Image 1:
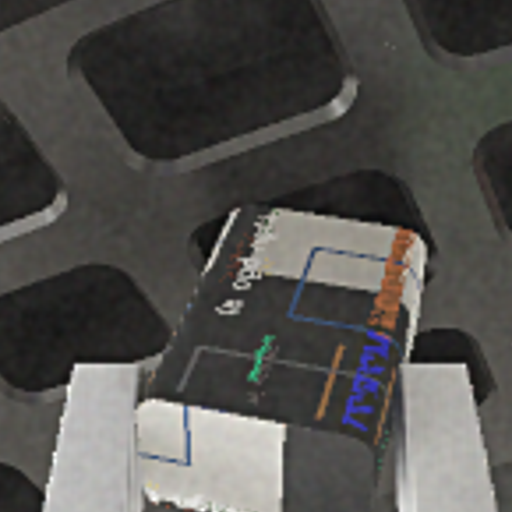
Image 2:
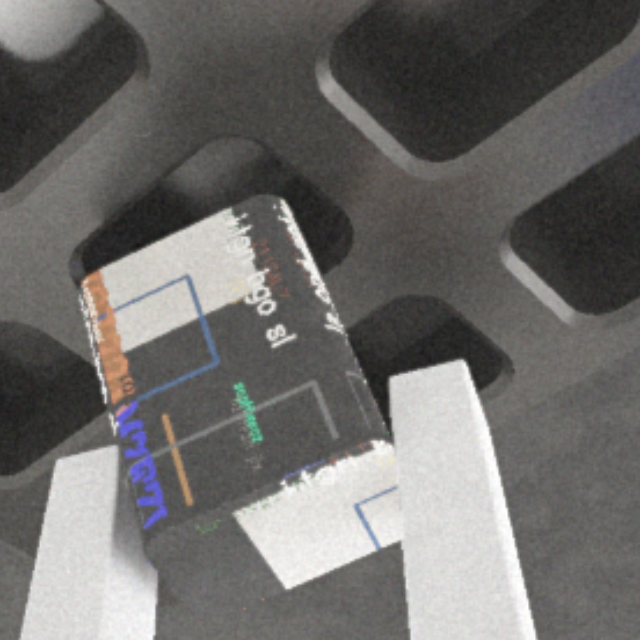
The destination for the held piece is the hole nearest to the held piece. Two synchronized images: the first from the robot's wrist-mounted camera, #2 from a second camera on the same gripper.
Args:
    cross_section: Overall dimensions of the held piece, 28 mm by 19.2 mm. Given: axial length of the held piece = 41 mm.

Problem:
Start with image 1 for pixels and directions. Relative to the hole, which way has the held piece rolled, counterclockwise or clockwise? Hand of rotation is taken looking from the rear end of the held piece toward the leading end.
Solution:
Clockwise
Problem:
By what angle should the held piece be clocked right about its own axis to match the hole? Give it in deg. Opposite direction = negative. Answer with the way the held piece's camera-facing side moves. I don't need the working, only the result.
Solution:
-24
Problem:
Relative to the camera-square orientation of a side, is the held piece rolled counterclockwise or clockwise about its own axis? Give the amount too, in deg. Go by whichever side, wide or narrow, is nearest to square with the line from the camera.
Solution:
13° counterclockwise
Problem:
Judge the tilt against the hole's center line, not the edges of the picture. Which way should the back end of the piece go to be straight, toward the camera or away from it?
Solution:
Away from the camera, by 7°.
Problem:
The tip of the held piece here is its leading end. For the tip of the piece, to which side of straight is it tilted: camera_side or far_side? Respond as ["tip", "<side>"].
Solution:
["tip", "far_side"]
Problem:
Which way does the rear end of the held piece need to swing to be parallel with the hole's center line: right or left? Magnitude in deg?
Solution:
14° right
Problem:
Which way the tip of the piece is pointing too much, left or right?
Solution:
It points too much to the right.
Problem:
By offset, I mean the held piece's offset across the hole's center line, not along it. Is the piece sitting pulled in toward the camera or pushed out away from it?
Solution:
Pulled in toward the camera, 1.0 mm.
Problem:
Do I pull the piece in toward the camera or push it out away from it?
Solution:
Push it out away from the camera, 1.0 mm.
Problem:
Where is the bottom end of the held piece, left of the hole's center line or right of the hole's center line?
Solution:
Right
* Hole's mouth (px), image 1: (314, 256)
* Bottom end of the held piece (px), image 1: (324, 271)
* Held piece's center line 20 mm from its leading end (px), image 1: (292, 361)
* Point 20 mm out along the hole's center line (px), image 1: (319, 357)
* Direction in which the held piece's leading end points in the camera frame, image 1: [0.24, -0.67, 0.70]
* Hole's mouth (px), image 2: (209, 254)
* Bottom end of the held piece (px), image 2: (201, 285)
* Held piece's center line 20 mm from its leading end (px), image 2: (241, 397)
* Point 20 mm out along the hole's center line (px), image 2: (202, 365)
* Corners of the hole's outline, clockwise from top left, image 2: (64, 270), (233, 129), (358, 238), (189, 358)
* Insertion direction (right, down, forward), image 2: [0.01, -0.75, 0.66]
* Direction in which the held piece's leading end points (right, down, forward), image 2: [-0.26, -0.74, 0.62]
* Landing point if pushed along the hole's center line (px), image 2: (203, 262)
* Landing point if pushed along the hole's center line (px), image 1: (323, 250)
